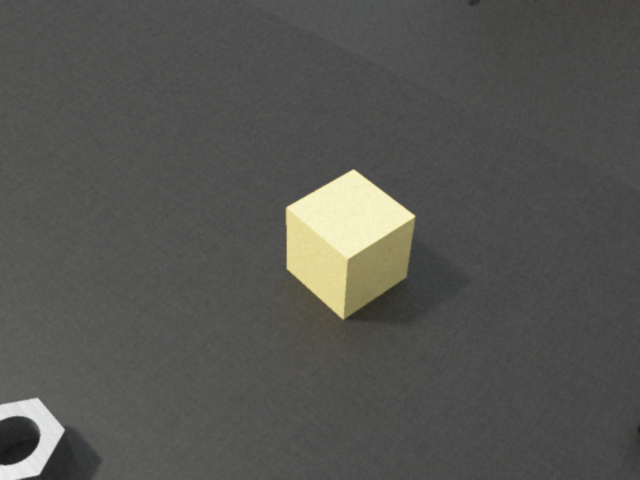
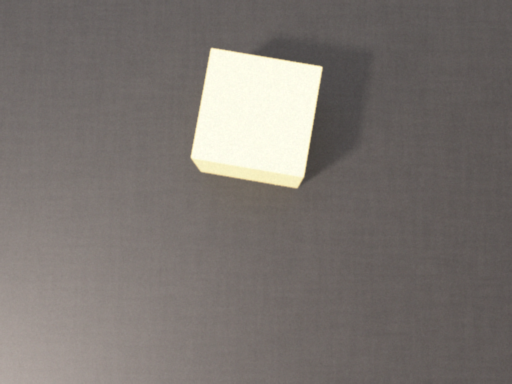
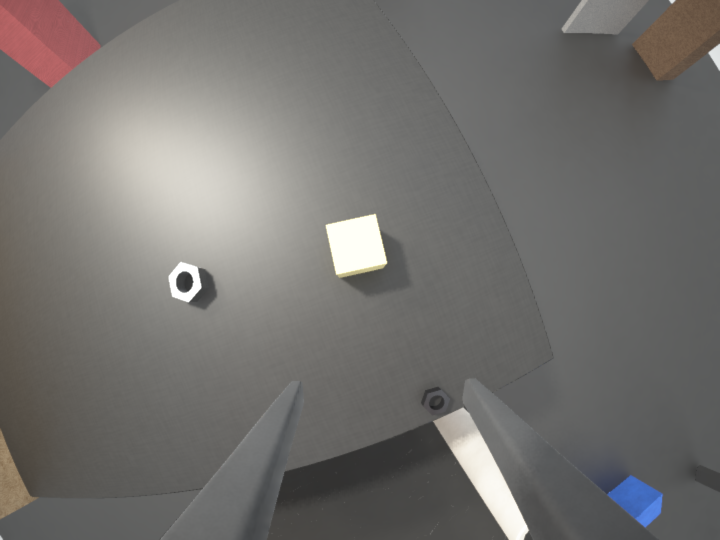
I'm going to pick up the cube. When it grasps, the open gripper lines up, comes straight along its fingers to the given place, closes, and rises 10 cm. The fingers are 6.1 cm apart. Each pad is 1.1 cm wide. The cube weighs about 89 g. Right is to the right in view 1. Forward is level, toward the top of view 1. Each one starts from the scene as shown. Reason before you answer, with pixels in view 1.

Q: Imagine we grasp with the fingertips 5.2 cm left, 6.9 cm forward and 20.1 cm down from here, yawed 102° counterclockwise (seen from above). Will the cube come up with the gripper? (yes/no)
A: Open fingertips: (309, 222) and (384, 288)
Their height above the table: 1.6 cm
Way in: clear.
The fingers overlap it by 3.3 cm from their tips.
Width at the pads: 4.5 cm
Once gripped, the pads press on it head-on.
Weight: about 89 g
Center of mass: (348, 243)
The pads can hold that.
Answer: yes

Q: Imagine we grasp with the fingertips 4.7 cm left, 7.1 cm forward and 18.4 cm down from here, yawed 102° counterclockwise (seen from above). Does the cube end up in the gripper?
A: Open fingertips: (318, 197) and (396, 262)
Their height above the table: 3.3 cm
Way in: clear.
The fingers overlap it by 1.5 cm from their tips.
Width at the pads: 4.5 cm
Once gripped, the pads press on it head-on.
Weight: about 89 g
Center of mass: (348, 243)
The pads can hold that.
Answer: Yes.
